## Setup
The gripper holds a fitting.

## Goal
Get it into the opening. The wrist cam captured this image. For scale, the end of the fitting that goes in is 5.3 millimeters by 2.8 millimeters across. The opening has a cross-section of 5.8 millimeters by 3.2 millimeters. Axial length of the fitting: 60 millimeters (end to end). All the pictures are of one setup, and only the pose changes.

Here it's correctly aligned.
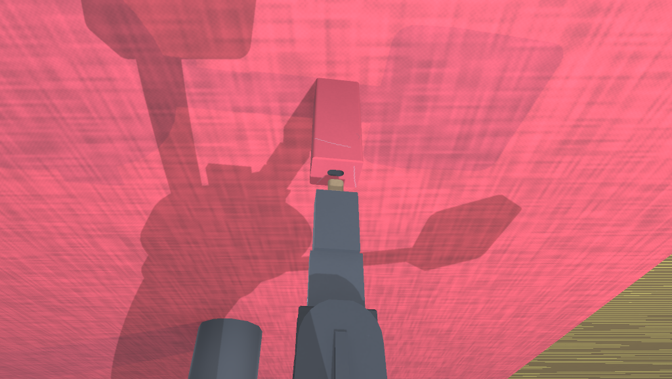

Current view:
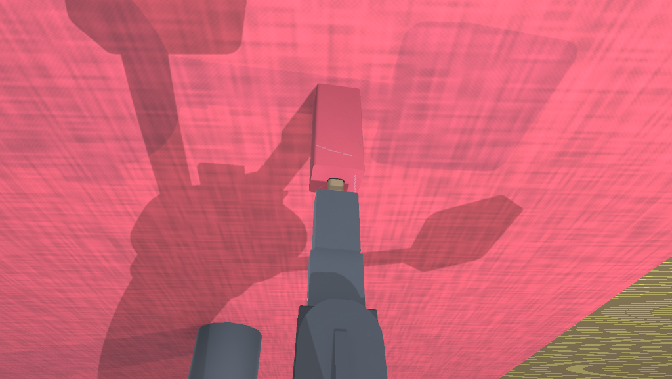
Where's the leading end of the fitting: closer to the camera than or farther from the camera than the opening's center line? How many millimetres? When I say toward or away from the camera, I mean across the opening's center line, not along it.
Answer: 0 mm
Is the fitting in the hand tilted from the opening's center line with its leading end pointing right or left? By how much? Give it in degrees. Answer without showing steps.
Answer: 0.0°
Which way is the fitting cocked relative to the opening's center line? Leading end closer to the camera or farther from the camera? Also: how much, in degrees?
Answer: Closer, 0.1°
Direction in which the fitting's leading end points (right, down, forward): [0.00, -0.79, 0.61]
